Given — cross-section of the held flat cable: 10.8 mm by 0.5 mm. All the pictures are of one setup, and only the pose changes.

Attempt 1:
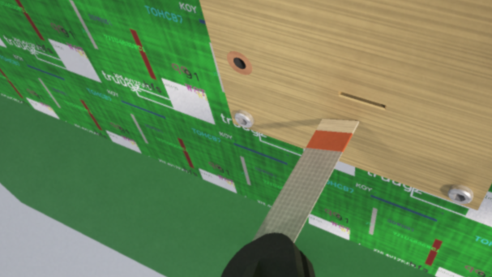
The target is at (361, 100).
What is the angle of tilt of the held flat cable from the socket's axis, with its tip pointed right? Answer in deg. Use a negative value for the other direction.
-1
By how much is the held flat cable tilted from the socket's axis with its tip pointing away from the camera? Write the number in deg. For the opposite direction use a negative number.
-2
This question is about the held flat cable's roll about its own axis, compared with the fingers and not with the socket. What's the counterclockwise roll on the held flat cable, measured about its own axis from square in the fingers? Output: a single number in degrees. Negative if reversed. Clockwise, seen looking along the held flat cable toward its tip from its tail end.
-14

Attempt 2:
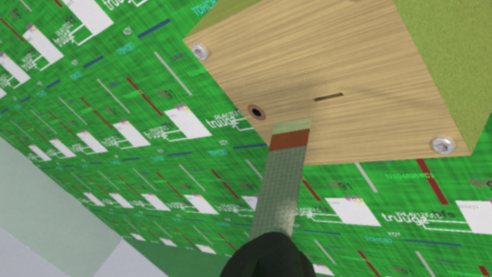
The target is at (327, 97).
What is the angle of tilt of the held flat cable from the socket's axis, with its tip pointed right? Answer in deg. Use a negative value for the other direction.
-17
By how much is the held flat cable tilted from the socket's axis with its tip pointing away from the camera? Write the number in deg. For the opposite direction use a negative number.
+13
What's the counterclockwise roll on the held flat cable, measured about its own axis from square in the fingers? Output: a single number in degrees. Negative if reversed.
-15

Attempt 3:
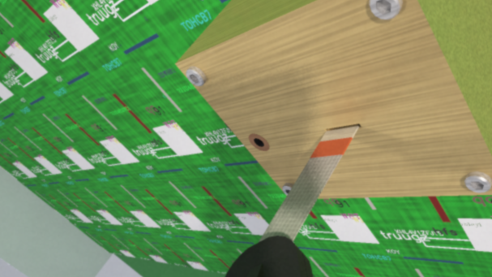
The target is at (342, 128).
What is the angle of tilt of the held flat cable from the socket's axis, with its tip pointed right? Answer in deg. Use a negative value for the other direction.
0
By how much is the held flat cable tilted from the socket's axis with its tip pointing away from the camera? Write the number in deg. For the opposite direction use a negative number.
0
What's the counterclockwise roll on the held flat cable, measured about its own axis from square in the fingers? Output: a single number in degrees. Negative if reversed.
0

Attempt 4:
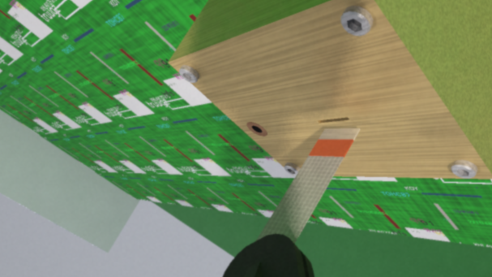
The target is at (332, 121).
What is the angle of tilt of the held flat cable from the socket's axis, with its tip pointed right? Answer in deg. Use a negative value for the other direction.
+4
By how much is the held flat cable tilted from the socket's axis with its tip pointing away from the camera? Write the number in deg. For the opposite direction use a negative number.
+9
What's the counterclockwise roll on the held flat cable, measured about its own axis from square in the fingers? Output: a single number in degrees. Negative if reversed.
-9

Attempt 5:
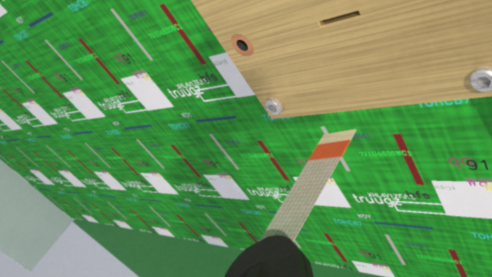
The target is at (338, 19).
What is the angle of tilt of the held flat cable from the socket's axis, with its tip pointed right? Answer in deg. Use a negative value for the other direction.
0
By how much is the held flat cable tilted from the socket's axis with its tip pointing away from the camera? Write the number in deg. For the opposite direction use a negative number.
+3
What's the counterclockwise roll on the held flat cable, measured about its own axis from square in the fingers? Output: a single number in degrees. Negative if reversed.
-1

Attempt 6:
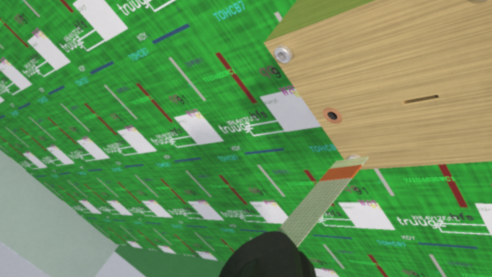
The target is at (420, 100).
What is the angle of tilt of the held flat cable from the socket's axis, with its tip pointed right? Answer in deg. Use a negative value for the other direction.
+7
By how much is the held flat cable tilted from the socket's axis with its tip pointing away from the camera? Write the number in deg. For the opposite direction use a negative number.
+11
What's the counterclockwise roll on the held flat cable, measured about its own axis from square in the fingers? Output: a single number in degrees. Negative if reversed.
0

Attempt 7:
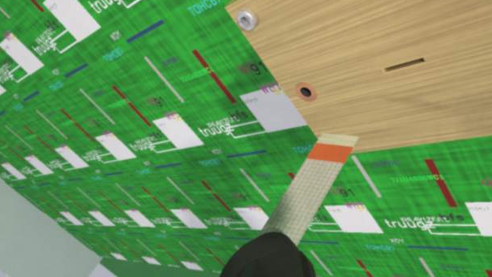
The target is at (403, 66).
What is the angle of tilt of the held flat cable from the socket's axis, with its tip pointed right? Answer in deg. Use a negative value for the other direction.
+1
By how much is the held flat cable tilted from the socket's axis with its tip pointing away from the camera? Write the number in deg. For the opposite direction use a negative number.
+2
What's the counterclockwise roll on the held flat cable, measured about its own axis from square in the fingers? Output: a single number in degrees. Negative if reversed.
-18

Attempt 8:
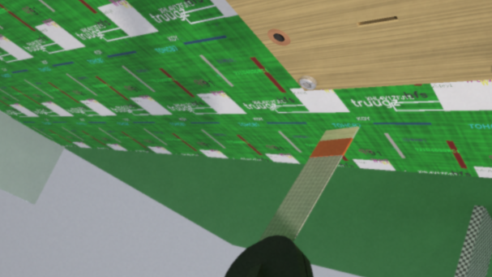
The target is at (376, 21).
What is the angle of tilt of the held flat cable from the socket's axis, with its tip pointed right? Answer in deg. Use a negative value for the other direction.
+9
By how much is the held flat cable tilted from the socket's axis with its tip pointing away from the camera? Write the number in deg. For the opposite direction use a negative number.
+12
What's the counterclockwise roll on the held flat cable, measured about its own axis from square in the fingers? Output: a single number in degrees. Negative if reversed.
-2
